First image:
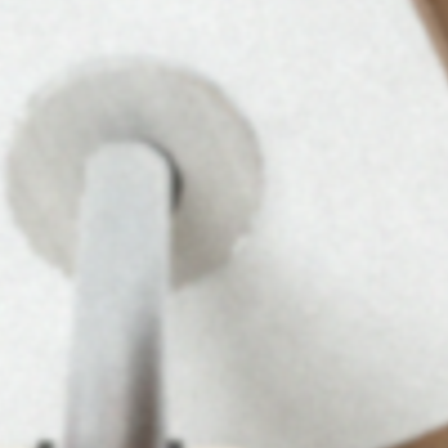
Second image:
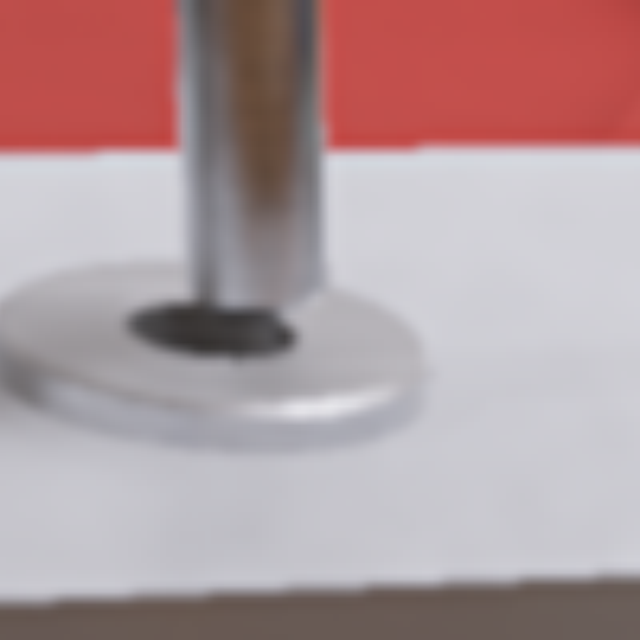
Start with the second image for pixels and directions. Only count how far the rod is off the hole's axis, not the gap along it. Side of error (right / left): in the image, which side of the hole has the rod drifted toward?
Right
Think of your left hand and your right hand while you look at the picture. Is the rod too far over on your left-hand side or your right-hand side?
It's too far over on the right-hand side.
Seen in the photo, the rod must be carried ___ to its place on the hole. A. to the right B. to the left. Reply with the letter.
B
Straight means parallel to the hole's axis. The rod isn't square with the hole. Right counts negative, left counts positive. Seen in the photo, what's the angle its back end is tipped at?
7°
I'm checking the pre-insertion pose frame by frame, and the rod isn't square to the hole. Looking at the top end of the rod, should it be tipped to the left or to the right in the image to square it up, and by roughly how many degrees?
To the right, about 7°
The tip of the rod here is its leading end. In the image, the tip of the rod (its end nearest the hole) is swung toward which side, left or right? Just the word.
right
